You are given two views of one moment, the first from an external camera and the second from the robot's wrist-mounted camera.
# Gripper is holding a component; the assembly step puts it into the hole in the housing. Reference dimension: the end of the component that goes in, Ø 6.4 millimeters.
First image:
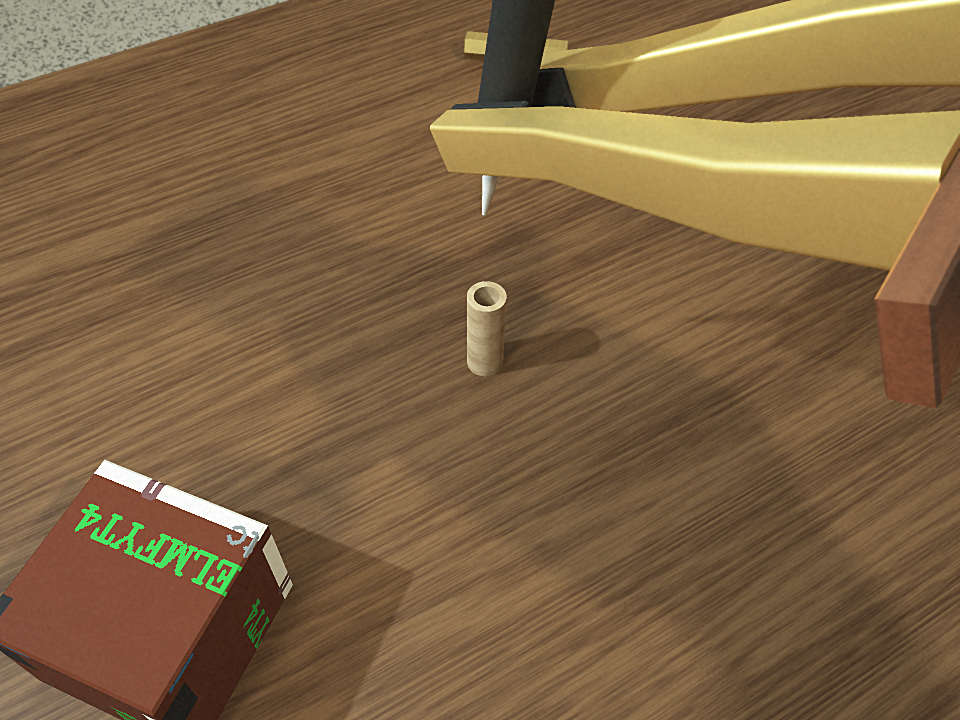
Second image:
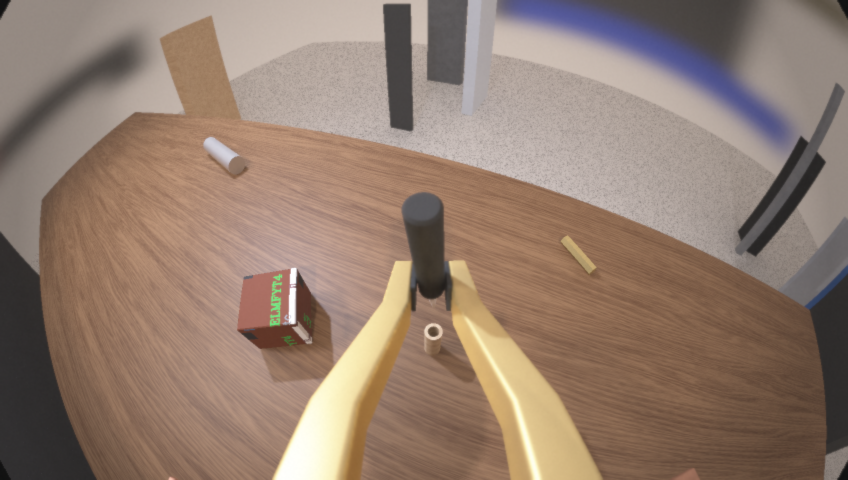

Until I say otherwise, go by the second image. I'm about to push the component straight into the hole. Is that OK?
No. Swing the component's back end 3° right and 10° away from the camera, pivoting on its tip. Shift the component 0.8 mm right and 0.7 mm toward the camera. Then guide it straight in.
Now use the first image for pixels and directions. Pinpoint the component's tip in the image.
(484, 213)
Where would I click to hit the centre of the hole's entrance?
(486, 296)
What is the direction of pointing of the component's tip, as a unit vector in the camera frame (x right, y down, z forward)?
[-0.10, 0.47, 0.88]
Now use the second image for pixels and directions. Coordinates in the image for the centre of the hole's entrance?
(433, 331)
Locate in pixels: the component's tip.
(433, 306)
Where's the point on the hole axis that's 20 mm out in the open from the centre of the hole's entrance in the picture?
(434, 317)
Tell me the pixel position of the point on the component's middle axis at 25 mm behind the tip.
(431, 289)
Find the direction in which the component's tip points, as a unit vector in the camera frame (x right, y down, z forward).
[0.06, 0.51, 0.86]
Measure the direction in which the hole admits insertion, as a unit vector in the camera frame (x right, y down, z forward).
[0.00, 0.65, 0.76]
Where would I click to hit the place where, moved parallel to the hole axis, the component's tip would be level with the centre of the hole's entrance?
(432, 330)
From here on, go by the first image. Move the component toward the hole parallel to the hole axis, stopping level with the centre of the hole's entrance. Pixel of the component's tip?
(482, 296)
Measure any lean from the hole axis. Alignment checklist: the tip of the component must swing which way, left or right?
right
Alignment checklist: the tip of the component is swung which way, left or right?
left
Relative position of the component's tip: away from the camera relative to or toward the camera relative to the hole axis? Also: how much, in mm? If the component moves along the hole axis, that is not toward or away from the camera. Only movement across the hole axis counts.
0.3 mm toward
